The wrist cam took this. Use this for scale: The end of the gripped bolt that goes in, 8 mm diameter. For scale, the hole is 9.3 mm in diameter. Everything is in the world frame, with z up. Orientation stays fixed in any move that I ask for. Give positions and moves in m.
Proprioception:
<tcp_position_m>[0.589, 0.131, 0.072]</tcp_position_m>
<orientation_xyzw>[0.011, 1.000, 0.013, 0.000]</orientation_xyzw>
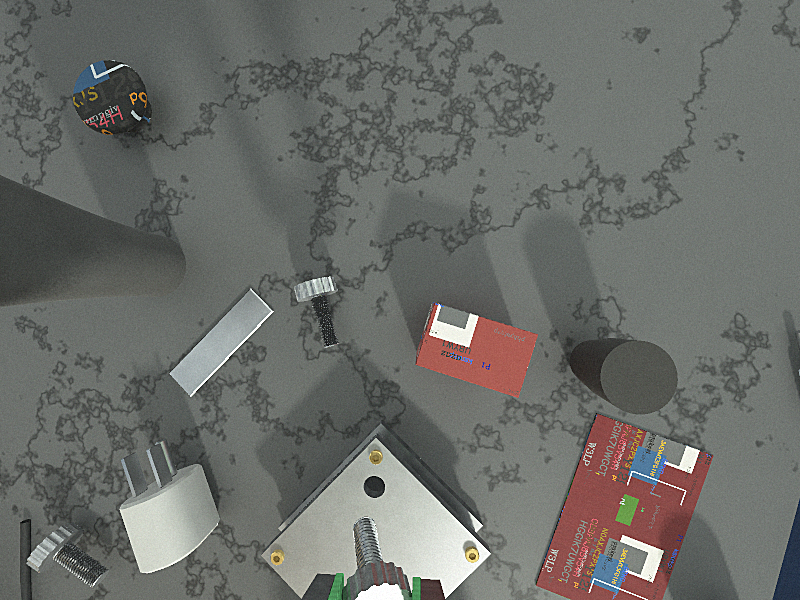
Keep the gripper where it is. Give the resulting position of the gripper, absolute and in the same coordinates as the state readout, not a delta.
[0.589, 0.131, 0.072]

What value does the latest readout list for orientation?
[0.011, 1.000, 0.013, 0.000]

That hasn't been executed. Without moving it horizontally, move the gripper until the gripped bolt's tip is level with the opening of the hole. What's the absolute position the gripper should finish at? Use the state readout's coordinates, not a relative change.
[0.589, 0.131, 0.047]
